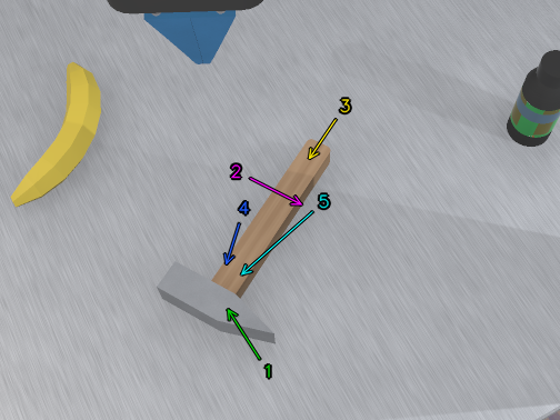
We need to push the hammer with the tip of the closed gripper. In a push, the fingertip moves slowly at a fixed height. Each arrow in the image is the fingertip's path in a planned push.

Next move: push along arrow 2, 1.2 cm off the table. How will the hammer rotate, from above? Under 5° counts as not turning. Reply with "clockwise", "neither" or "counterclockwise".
clockwise
